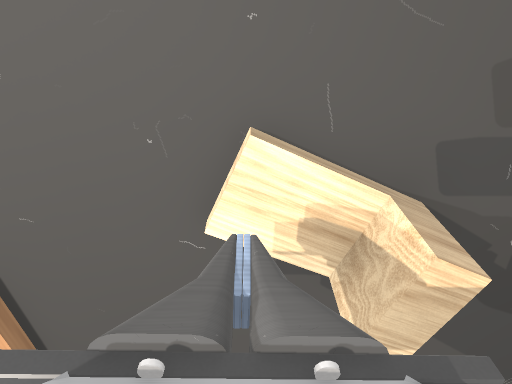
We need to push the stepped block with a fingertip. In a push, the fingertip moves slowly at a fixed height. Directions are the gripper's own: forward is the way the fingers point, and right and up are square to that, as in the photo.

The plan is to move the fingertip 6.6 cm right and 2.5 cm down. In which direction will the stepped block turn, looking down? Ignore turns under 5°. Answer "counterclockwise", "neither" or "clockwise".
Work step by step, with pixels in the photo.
The push goes from (243, 249) to (413, 304).
In the photo, it goes mostly right.
The center of mass is at (352, 246). Projected to the push's height, it's at (374, 294).
The push's line passes through the center of mass.
Pushing right, through the center of mass, slides it with almost no turn.
Answer: neither

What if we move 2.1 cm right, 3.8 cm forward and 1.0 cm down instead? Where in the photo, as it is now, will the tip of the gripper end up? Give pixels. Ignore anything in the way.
(289, 215)

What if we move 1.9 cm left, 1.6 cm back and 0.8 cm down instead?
(179, 301)

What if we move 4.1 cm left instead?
(121, 246)
